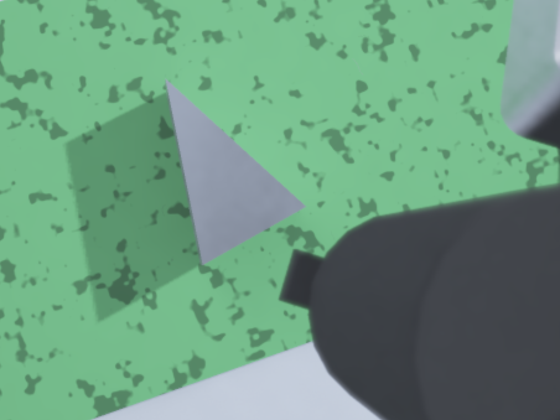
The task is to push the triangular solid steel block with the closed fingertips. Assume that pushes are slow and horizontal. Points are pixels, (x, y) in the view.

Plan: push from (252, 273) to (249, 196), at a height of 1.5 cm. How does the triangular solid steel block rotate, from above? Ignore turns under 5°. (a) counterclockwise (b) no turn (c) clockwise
a
